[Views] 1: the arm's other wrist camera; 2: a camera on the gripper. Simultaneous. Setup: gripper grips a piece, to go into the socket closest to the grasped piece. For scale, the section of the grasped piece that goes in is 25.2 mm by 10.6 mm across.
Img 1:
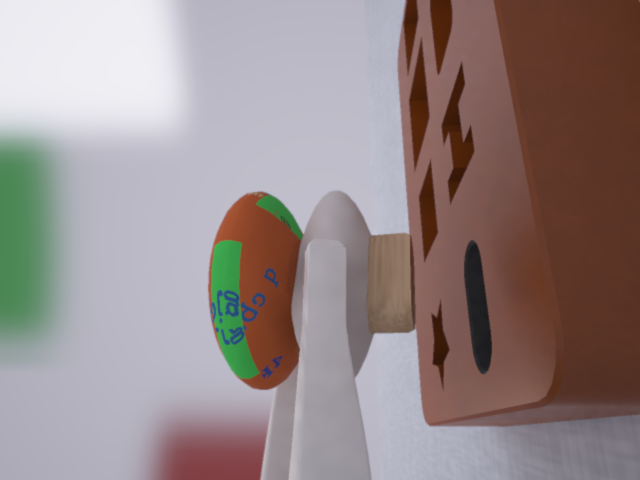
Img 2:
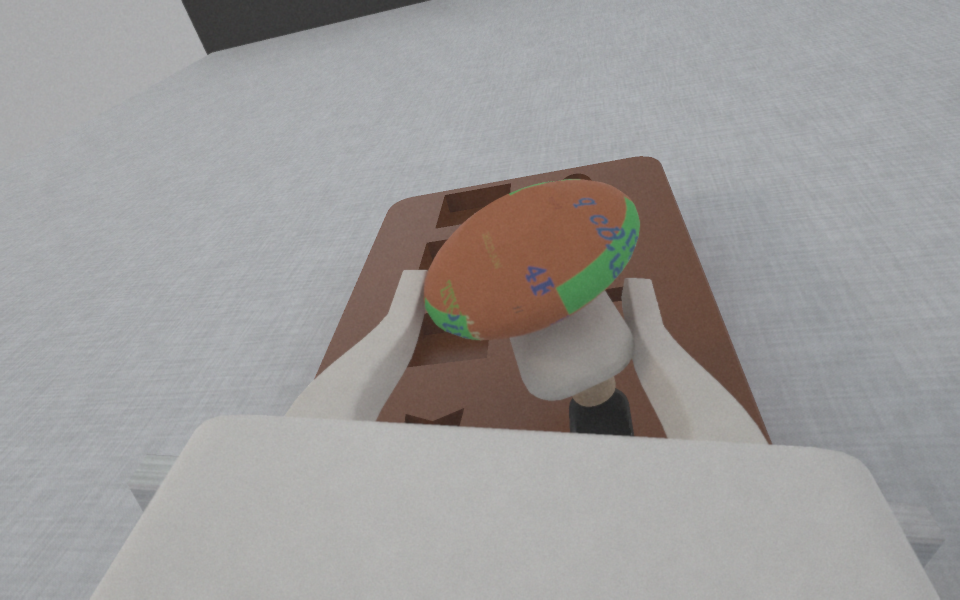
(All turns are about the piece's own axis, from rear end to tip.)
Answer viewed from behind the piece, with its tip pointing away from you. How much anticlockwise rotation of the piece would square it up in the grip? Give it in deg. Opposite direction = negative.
-13
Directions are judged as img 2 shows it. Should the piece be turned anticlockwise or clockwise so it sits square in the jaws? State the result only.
Clockwise
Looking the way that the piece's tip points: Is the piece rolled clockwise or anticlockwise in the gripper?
Anticlockwise
